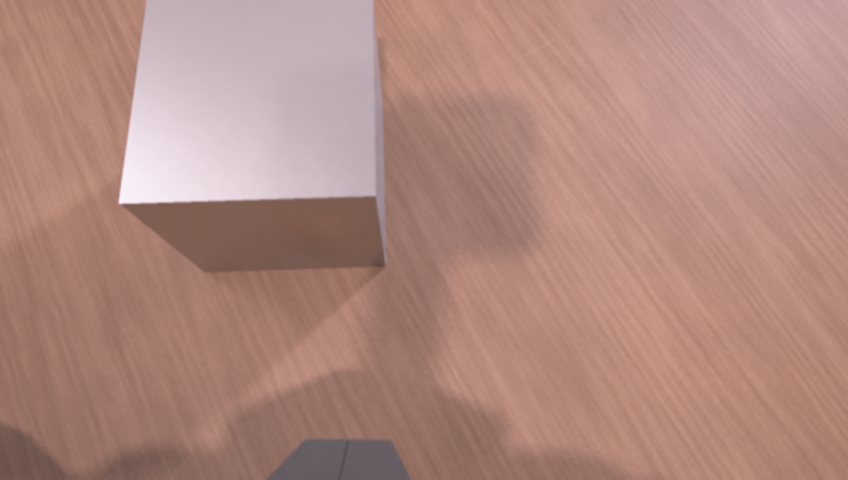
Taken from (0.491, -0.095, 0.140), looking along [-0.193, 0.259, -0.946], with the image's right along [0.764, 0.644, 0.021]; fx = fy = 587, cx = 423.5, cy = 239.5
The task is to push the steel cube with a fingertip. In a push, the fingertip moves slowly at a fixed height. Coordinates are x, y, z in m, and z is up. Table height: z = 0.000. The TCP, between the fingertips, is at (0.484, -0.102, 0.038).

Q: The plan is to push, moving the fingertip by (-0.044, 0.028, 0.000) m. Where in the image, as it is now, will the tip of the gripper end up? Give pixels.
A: (279, 173)

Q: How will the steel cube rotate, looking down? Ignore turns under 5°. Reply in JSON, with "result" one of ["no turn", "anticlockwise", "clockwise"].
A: {"result": "no turn"}
